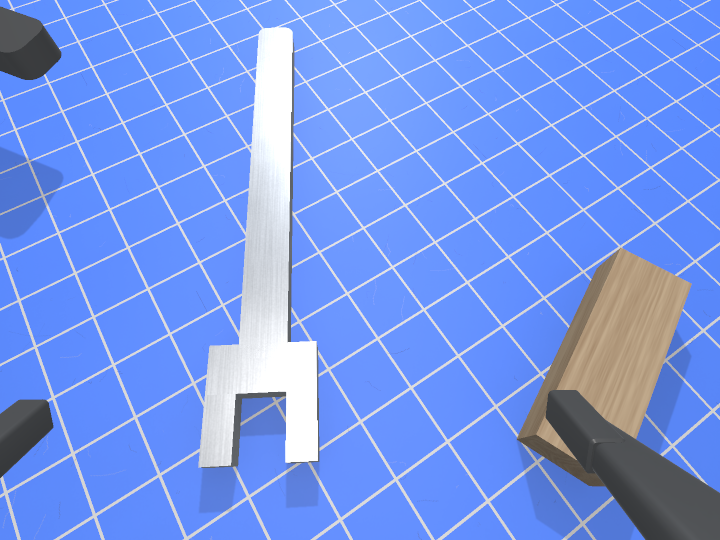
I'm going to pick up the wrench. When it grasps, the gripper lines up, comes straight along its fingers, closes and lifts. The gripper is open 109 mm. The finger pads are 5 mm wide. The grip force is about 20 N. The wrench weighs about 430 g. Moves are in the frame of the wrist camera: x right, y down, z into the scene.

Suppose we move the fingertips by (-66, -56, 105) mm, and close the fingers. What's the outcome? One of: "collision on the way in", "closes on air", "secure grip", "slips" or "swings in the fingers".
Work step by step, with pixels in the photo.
Open fingertips: (65, 214) and (306, 213)
Their height above the table: 8 mm
Way in: clear.
The fingers overlap it by 6 mm from their tips.
Width at the pads: 18 mm
Once gripped, the pads press on it head-on.
Weight: about 430 g
Center of mass: (270, 220)
The pads can hold that.
Answer: secure grip

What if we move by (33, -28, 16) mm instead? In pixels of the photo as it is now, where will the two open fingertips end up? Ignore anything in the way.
(227, 282) and (647, 278)

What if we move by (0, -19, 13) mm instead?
(88, 319) and (524, 314)

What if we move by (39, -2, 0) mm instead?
(230, 404) and (717, 395)

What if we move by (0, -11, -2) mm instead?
(45, 367) and (550, 359)

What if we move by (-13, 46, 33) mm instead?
(86, 534) and (456, 524)

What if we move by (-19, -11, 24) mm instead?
(41, 343) and (440, 338)

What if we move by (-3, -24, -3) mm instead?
(26, 303) and (538, 297)
